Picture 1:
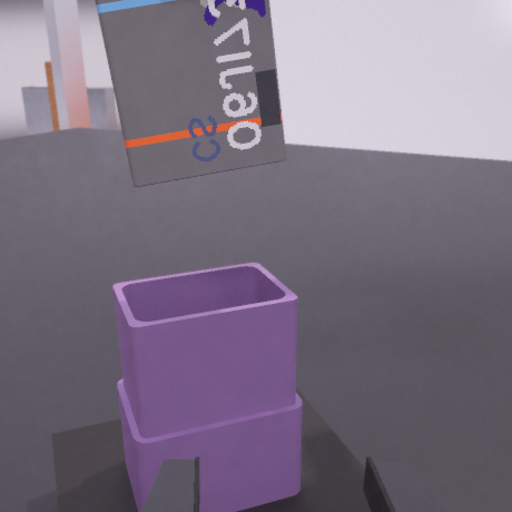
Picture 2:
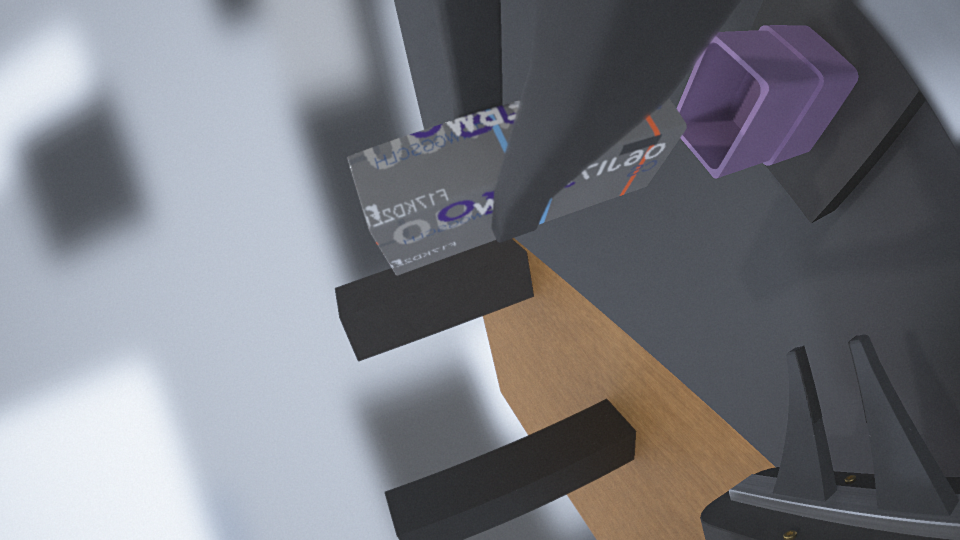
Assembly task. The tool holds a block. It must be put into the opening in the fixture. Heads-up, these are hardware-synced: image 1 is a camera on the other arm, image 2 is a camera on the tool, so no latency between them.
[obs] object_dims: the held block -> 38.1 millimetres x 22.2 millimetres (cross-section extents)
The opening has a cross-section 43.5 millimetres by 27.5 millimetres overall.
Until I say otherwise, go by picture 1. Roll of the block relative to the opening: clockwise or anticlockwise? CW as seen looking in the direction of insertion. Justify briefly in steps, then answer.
Across its tip, its midline runs from (134, 179) to (277, 153)
Matched to the opening, that would run from (135, 181) to (273, 151)
So it's rolled about 11° clockwise
=> clockwise
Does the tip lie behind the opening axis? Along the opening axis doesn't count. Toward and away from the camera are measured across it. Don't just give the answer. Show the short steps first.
Picture 1: tip at (206, 166), opening at (201, 291)
Picture 2: tip at (647, 131), opening at (714, 107)
Let g be the gap along the axis, d the offset away from picture 1's camera, and s the offset to the right in picture 1
s ≈ 2.9 mm
In picture 1 it looks 32.3 mm out along the axis: 0.92 g + 0.4 d = 32.3
In picture 2 it looks 2.8 mm across the axis (down is positive): -0.92 d - 0.4 s = 2.8
Solving: g = 37.0 mm, d = -4.3 mm
=> no
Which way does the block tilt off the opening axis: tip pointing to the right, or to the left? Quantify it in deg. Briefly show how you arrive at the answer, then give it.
Tip at (206, 166)
30 mm back along its center line: (187, 44)
If it were straight, that would be at (201, 42)
The difference has a component of 14.4 px to the left
At about 4.14 px/mm, that's 14.4 / 4.14 = 3.5 mm
Its rear end leans asin(3.5 / 30) = 7° that way, so its tip points to the right
=> right, 7°
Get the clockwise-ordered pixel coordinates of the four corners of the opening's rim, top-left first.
(119, 285), (253, 264), (290, 297), (136, 323)
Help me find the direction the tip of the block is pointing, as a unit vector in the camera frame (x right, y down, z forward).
[0.16, 0.93, 0.34]
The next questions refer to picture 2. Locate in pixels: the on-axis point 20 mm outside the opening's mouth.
(676, 116)
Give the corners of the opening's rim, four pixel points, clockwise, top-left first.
(710, 37), (764, 87), (714, 173), (673, 125)
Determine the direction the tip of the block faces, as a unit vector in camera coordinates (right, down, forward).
[0.93, -0.34, 0.10]
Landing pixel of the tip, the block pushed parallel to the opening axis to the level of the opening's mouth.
(724, 113)
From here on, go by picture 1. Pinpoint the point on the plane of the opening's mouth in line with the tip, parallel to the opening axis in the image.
(211, 296)
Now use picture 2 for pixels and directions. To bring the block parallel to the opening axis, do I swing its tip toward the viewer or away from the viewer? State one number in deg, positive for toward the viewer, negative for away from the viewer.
-6
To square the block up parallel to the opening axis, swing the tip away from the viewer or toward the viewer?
away
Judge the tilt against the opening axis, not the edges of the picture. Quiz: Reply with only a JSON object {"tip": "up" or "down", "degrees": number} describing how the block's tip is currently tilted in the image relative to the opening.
{"tip": "up", "degrees": 2}
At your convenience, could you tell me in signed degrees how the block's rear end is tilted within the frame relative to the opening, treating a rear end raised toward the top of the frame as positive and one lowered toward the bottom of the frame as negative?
-2°
